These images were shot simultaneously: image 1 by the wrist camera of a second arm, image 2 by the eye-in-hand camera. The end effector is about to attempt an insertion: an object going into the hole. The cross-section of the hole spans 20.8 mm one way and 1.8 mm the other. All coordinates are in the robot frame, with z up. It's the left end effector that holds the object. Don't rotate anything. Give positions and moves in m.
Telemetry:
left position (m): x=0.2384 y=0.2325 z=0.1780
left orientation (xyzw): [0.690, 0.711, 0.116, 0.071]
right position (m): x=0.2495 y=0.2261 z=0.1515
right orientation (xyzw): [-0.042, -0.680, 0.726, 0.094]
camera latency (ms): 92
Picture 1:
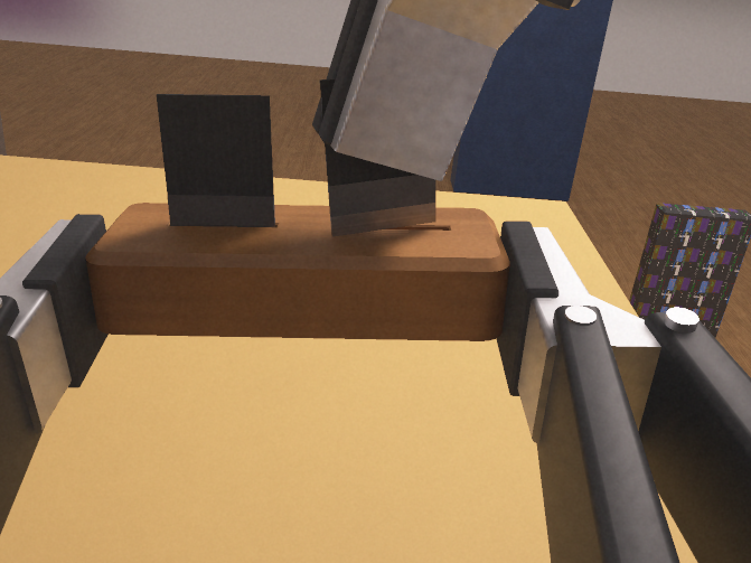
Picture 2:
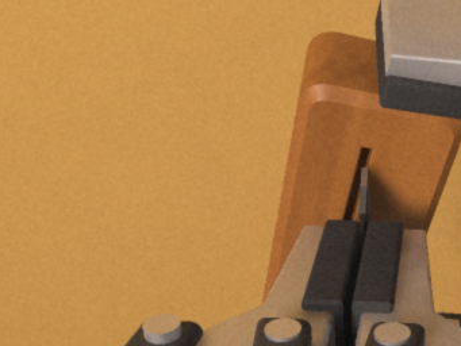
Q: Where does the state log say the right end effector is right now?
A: x=0.2495 y=0.2261 z=0.1515

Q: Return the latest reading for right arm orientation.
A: [-0.042, -0.680, 0.726, 0.094]
